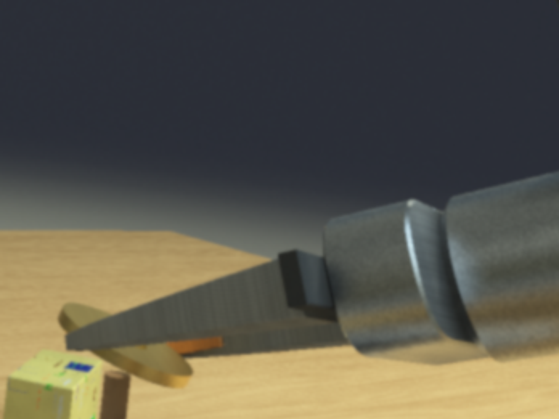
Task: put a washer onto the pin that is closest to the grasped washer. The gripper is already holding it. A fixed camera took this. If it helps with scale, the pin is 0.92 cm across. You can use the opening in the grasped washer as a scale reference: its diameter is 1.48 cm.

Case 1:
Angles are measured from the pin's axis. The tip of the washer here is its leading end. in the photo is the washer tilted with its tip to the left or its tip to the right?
left
